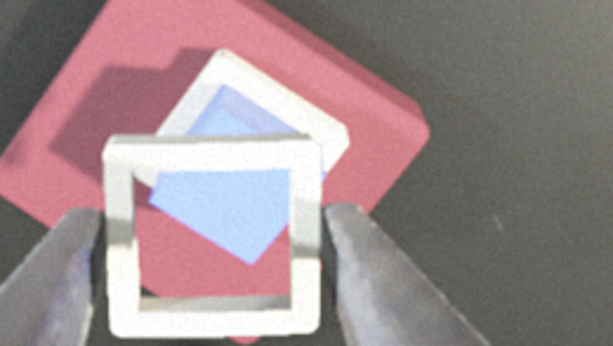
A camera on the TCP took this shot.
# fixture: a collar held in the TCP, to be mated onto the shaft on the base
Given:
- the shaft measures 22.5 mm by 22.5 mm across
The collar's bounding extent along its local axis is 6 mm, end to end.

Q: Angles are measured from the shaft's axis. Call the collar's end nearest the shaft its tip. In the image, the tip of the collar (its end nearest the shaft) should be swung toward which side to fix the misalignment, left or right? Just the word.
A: right
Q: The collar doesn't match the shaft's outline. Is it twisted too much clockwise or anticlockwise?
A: anticlockwise
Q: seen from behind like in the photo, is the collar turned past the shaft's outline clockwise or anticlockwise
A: anticlockwise
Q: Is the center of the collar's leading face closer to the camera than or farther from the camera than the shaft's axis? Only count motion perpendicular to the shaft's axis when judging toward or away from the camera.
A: Closer
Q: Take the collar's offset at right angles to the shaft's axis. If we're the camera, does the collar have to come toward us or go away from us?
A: away from us
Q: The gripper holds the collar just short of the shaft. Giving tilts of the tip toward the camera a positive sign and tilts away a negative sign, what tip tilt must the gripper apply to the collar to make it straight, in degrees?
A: +7°
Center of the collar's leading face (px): (213, 229)
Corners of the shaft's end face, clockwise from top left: (220, 108), (325, 175), (251, 264), (149, 201)
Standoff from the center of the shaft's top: 26.8 mm
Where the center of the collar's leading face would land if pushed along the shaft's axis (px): (223, 157)
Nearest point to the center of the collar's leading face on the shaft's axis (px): (228, 264)
